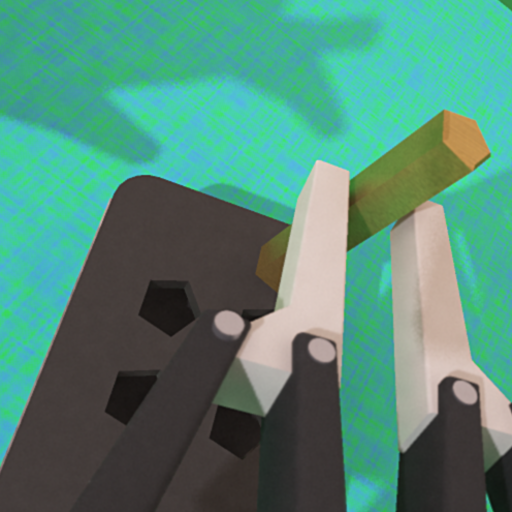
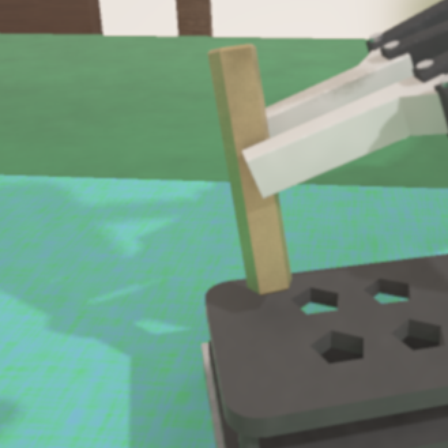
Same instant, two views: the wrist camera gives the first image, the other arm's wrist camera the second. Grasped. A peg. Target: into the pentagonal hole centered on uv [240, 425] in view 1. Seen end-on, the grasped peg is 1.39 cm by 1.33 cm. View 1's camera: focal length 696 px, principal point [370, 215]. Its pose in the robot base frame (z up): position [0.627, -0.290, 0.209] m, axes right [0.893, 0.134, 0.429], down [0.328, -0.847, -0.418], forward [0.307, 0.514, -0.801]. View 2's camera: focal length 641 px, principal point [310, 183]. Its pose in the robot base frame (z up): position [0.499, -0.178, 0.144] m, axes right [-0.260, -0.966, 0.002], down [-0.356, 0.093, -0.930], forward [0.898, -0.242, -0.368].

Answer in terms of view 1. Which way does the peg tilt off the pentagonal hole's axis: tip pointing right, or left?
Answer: Left
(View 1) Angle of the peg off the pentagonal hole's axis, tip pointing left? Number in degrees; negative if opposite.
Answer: 12.9
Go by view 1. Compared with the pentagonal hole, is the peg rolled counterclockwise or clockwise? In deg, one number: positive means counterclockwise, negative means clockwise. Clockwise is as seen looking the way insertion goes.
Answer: -0.2
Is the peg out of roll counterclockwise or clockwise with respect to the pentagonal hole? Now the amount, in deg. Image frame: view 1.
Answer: Clockwise, 0.2 degrees
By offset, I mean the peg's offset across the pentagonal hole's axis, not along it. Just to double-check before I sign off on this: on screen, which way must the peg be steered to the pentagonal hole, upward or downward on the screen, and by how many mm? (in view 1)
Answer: Downward, 39 mm
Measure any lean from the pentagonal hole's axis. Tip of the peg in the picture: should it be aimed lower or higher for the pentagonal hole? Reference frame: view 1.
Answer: higher
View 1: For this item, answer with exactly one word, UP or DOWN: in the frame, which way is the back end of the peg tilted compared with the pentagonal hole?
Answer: UP
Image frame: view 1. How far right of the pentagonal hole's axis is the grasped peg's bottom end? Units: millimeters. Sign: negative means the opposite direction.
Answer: 4
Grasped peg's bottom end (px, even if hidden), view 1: [275, 270]
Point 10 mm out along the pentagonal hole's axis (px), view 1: [252, 417]
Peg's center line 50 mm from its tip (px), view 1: [395, 187]
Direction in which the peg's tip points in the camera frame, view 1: [-0.62, 0.42, 0.67]
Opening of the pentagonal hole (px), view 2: [388, 290]
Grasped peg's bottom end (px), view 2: [271, 287]
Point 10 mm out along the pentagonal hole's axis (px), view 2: [390, 263]
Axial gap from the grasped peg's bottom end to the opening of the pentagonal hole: 8 mm
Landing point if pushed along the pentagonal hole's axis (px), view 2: [272, 310]
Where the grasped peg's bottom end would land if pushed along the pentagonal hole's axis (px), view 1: [266, 280]
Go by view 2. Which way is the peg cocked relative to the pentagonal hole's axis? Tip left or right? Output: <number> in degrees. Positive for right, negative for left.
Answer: 8.7
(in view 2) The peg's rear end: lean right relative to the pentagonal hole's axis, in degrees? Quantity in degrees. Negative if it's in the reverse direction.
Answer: -8.7
